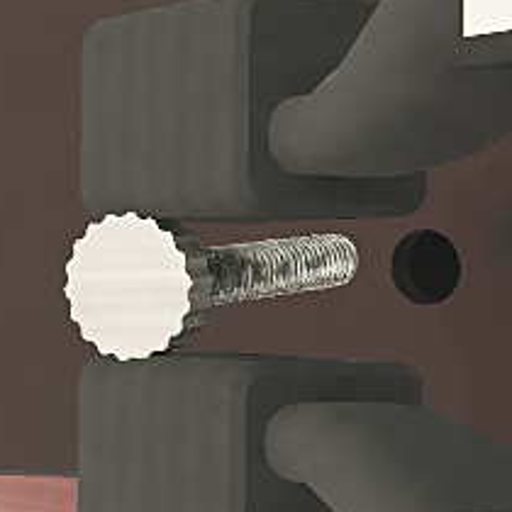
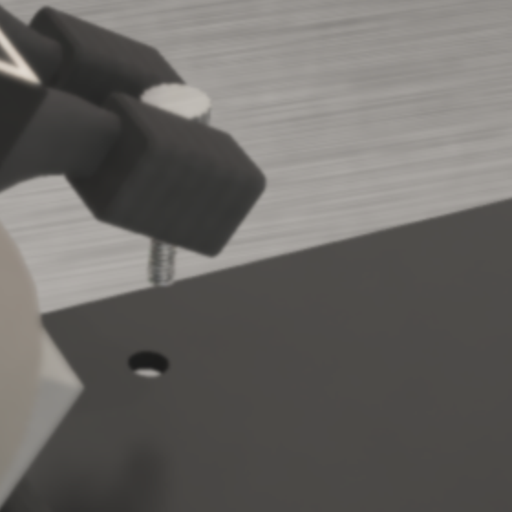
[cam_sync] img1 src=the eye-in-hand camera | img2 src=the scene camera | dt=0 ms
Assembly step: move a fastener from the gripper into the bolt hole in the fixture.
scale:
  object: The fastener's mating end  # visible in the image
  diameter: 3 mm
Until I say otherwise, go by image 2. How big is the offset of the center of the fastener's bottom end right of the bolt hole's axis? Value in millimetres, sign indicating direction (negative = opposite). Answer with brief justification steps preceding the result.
Tip at (160,279), bolt hole at (148,363)
Gap along the axis ≈ 12.0 mm
Pushed straight in, it lands at (152,369)
Its miss has a component of 4.2 px right
Scale that way ≈ 9.15 px/mm
Offset = 4.2 / 9.15 = 0.5 mm
=> 0.5
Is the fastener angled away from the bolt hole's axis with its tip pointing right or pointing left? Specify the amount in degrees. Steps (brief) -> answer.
Tip at (160,279)
20 mm back along its center line: (174,117)
If it were straight, that would be at (174,117)
The difference has a component of 0.0 px right
At about 9.87 px/mm, that's 0.0 / 9.87 = 0.0 mm
Its back end leans asin(0.0 / 20) = 0° that way
=> 0 degrees
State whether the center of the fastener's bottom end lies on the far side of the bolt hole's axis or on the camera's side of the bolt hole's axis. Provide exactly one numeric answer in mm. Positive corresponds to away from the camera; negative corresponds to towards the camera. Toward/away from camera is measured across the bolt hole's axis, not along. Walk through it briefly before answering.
Image 2: tip at (160,279), bolt hole at (148,363)
Image 1: tip at (335,259), bolt hole at (425,267)
Let g be the gap along the axis, d the offset away from image 2's camera, and s the offset to the right in image 2
s ≈ 0.5 mm
In image 2 it looks 9.1 mm out along the axis: 0.81 g + 0.59 d = 9.1
In image 1 it looks -1.1 mm across the axis (down is positive): 0.79 d - 0.61 s = -1.1
Solving: g = 12.0 mm, d = -1.0 mm
=> -1.0
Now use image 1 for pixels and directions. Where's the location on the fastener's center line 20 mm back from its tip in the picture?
(147,284)
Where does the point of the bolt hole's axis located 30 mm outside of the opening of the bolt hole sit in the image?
(167,305)
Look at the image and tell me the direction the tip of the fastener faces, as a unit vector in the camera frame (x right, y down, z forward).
[0.56, -0.07, 0.82]
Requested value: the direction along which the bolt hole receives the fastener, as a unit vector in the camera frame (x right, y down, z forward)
[0.56, -0.07, 0.82]
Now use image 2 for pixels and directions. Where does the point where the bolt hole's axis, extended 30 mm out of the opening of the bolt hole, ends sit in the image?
(169,128)
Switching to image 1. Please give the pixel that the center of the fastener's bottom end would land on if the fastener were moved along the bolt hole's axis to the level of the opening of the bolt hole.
(427,247)
